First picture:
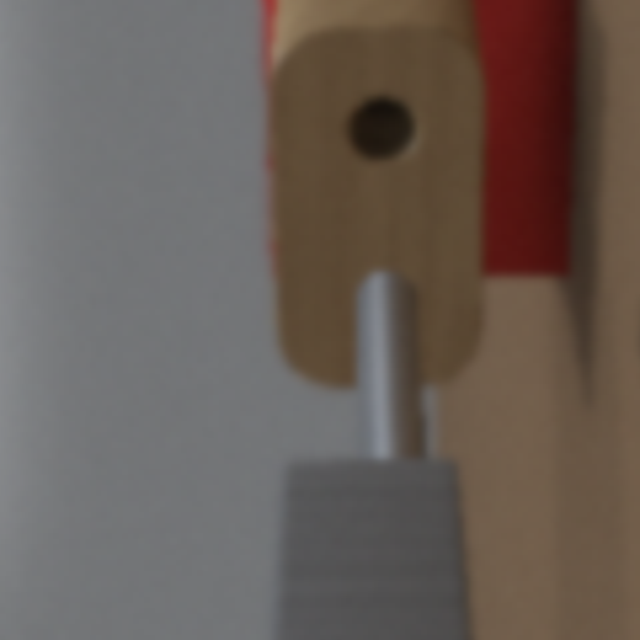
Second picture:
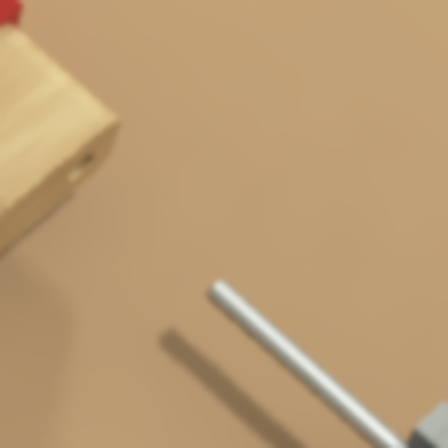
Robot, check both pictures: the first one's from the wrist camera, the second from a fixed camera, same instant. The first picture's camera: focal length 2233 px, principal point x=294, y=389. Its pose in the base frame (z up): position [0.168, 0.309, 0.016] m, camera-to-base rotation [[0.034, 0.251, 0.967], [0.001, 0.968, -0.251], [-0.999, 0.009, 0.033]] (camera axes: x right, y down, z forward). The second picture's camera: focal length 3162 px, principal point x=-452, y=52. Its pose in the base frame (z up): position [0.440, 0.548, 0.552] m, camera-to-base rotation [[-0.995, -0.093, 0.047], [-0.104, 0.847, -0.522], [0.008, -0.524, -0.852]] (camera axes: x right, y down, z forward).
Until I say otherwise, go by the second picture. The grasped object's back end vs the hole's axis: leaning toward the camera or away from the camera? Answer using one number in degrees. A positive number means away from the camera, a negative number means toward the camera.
0
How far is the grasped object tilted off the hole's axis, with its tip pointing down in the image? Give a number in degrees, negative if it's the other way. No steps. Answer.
0
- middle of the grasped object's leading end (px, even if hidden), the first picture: x=387, y=296
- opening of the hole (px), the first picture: x=382, y=130
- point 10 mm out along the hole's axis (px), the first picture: x=383, y=171
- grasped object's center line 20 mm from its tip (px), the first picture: x=391, y=416
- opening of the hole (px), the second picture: x=81, y=166
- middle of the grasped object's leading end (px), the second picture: x=212, y=287
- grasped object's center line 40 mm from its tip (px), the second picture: x=373, y=430
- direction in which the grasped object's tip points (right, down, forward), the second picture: [-0.67, -0.64, 0.38]
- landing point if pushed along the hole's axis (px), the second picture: x=80, y=168
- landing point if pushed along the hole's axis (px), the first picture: x=382, y=134
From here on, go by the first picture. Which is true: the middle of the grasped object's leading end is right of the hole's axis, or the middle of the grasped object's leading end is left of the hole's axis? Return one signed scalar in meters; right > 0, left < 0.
0.0000
